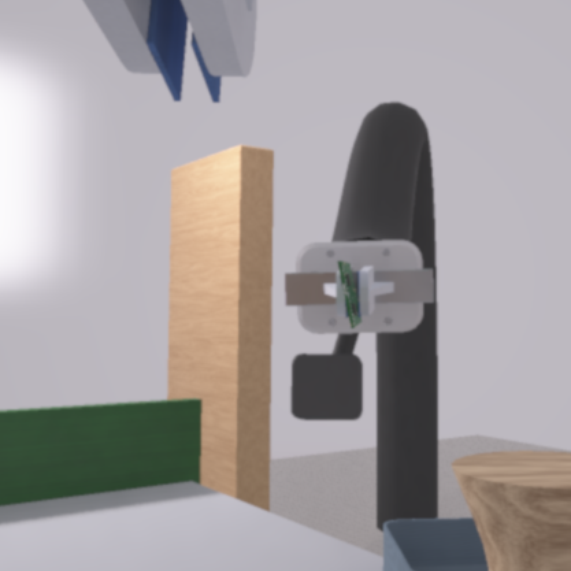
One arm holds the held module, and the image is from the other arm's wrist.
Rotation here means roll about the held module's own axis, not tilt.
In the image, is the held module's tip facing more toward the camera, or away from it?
toward

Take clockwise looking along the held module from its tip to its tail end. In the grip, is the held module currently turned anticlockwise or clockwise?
anticlockwise
